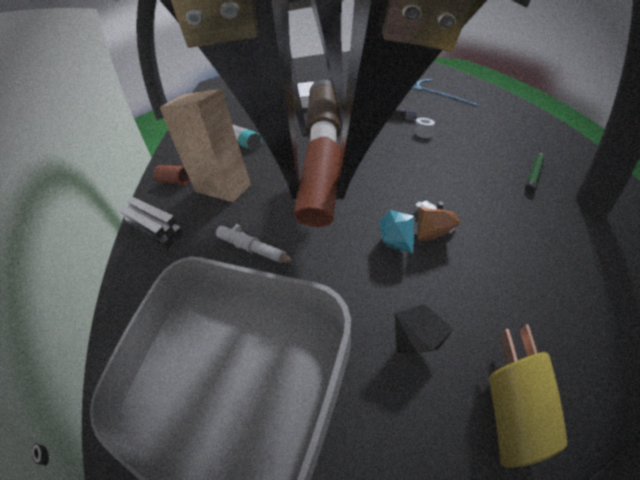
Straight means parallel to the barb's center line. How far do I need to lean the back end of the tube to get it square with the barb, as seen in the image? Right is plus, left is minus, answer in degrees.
6.3°
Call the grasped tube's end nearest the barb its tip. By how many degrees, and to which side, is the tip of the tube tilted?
6.3° to the right
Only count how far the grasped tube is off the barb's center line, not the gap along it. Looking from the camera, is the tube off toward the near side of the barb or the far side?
Near side
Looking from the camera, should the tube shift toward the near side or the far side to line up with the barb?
Far side
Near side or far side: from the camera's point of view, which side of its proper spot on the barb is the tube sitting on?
Near side
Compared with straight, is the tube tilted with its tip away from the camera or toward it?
It's tilted with its tip toward the camera.
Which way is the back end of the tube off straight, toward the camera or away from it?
Away from the camera, by 7.6°.
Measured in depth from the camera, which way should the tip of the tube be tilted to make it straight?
Away from the camera
